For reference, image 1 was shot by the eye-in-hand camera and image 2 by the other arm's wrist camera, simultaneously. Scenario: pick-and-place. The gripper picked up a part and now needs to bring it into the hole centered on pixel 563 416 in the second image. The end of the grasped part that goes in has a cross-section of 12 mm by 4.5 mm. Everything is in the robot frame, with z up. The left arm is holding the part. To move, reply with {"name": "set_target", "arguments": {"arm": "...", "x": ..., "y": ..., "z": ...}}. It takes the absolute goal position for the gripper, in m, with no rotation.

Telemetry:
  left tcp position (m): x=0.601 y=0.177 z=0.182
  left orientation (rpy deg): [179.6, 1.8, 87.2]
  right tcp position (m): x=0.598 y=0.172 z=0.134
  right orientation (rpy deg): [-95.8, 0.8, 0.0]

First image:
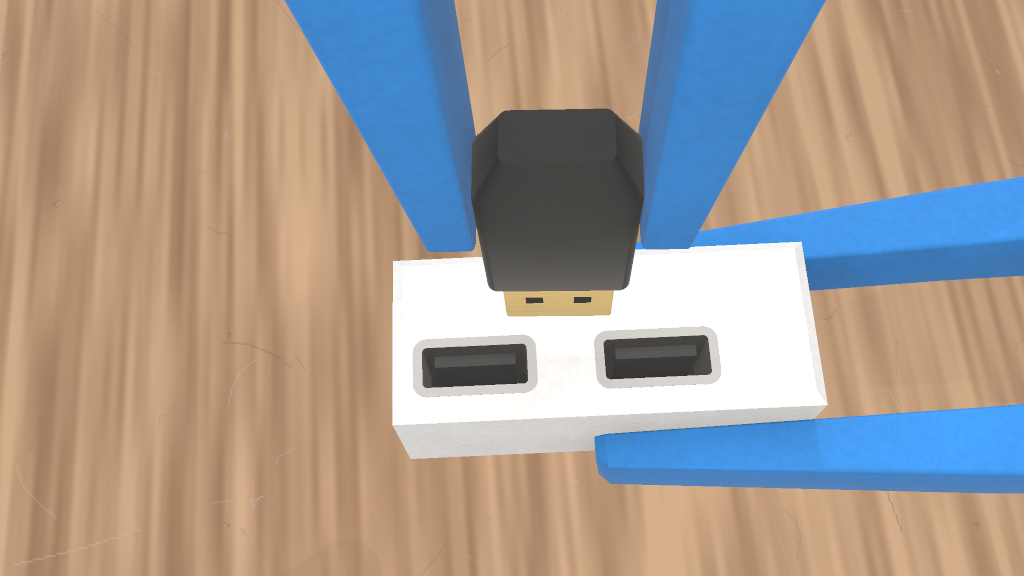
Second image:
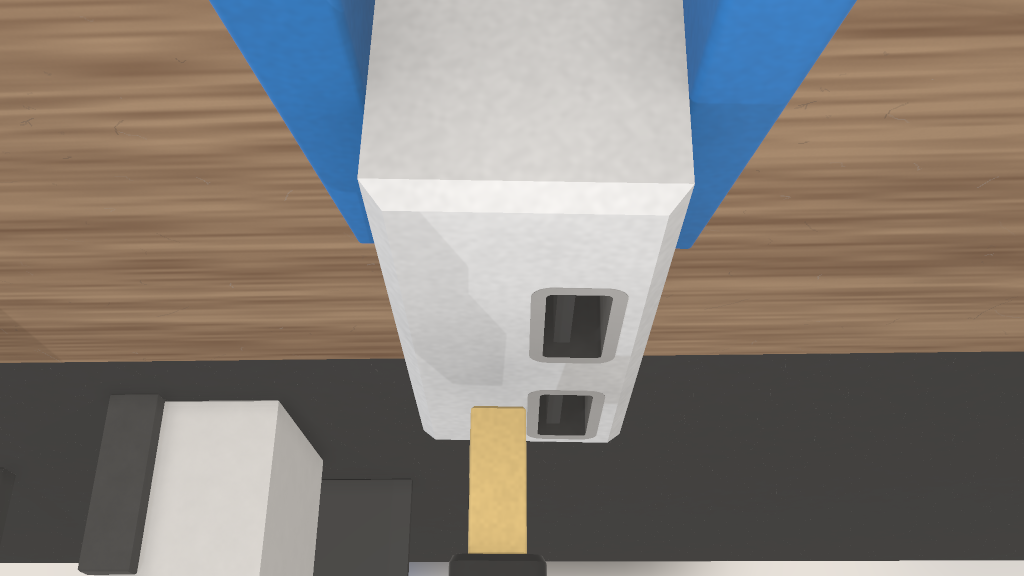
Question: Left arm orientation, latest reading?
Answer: [179.6, 1.8, 87.2]
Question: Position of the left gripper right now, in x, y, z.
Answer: x=0.601 y=0.177 z=0.182
